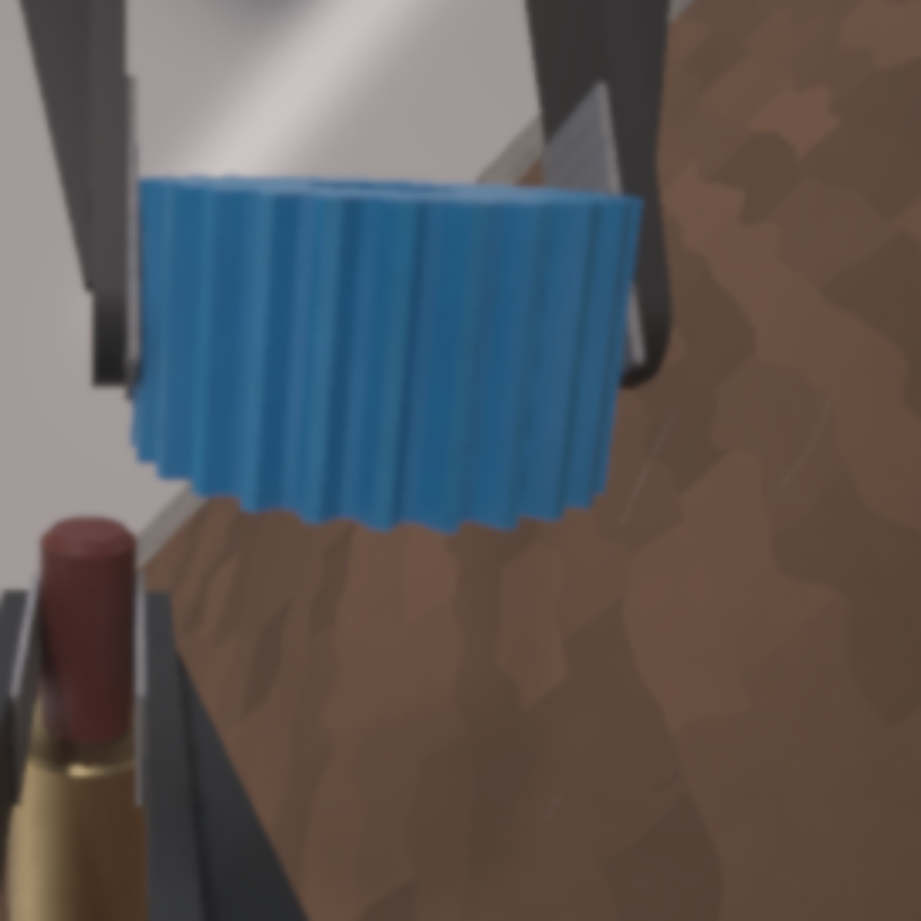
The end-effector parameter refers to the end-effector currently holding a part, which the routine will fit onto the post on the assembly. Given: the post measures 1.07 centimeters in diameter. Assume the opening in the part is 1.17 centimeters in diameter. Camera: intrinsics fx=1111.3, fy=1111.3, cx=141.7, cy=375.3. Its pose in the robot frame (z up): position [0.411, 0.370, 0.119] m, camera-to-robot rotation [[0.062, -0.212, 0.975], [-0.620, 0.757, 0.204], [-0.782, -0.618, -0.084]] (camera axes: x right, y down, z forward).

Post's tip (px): (88, 528)
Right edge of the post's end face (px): (126, 530)
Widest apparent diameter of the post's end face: 76 px
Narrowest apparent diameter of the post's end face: 26 px
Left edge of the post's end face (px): (51, 527)
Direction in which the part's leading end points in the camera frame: [-0.03, 0.98, 0.21]
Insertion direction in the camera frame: [-0.01, 0.98, 0.21]
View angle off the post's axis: 70 deg
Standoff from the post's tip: 16.4 mm
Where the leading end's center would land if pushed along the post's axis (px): (348, 635)

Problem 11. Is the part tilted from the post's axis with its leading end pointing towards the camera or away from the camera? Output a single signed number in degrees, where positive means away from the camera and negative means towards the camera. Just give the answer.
0

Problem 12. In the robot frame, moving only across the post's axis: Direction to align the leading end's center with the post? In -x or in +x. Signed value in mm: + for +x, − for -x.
24.0

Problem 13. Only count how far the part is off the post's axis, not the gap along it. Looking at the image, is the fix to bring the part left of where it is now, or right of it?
The fix is to bring it left.

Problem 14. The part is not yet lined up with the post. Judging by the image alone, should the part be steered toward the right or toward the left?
Toward the left

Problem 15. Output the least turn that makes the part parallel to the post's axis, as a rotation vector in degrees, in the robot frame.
[-1, 0, 0]

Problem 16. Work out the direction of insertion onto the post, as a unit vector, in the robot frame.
[0.00, 0.79, -0.61]

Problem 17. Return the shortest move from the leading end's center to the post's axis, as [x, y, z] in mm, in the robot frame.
[24.0, 15.4, 20.0]

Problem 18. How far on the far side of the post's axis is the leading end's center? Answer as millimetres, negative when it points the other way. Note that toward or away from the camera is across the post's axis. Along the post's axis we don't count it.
-23.9
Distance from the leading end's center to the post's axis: 34.8 mm
